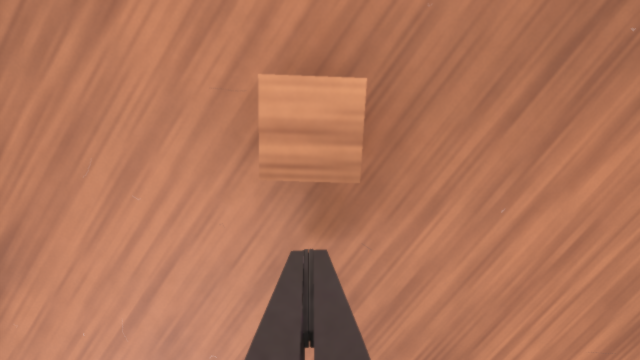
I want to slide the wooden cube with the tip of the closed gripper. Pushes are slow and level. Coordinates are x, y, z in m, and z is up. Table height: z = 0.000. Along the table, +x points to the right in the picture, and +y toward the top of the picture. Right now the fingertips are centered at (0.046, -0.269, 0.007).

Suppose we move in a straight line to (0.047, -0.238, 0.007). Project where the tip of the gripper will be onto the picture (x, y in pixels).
(312, 155)

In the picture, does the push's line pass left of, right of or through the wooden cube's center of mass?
Through it

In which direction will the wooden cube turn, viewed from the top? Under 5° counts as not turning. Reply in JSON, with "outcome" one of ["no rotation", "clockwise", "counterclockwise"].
{"outcome": "no rotation"}

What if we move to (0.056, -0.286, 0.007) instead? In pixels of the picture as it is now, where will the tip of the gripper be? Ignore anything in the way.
(342, 307)

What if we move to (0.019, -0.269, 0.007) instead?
(218, 257)

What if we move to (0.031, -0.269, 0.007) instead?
(258, 257)
